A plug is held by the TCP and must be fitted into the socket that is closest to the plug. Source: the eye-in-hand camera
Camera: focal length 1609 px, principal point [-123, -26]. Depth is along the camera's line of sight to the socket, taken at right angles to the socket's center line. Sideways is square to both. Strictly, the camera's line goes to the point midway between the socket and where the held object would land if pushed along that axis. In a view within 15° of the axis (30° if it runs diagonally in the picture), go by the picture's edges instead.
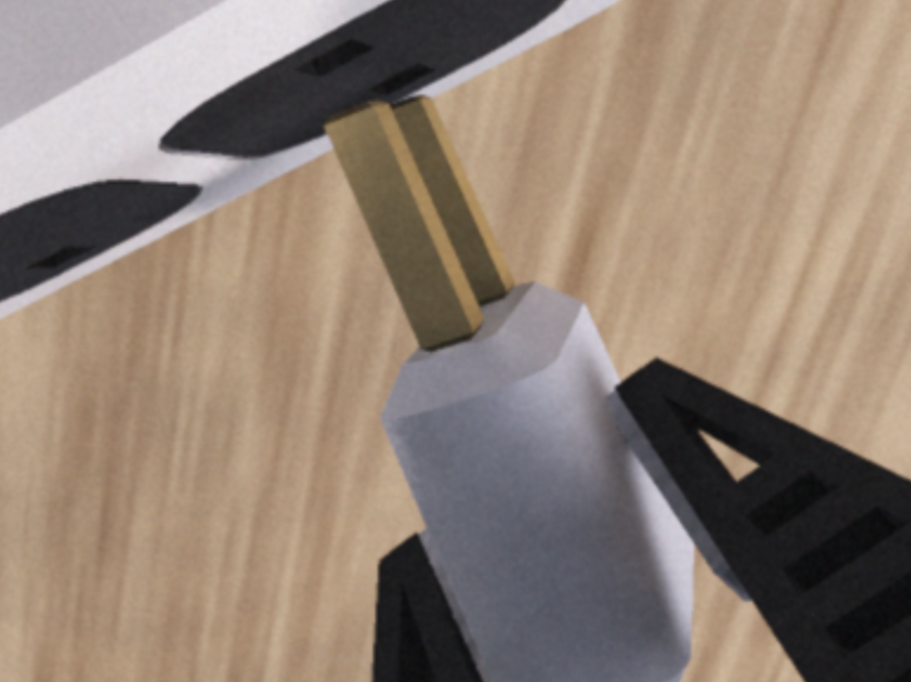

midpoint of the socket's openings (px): [370, 69]
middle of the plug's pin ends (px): [379, 104]
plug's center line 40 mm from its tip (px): [593, 586]
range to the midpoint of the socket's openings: 14.2 cm
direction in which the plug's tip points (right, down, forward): [-0.34, -0.91, 0.22]
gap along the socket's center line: 3 mm
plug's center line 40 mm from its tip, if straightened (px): [639, 584]
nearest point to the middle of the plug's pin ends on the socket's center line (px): [389, 104]
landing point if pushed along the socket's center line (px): [361, 69]
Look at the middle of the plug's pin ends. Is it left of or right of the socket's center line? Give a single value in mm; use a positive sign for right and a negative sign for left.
-1
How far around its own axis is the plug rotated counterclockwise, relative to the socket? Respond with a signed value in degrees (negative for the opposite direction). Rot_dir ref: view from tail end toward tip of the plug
-1
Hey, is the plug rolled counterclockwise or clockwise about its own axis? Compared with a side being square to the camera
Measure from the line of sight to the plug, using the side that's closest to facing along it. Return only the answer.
counterclockwise
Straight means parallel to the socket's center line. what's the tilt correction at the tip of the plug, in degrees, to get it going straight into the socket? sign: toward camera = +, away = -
-7°
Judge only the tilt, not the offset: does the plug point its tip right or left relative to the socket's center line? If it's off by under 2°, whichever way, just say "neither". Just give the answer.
right
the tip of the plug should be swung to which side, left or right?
left
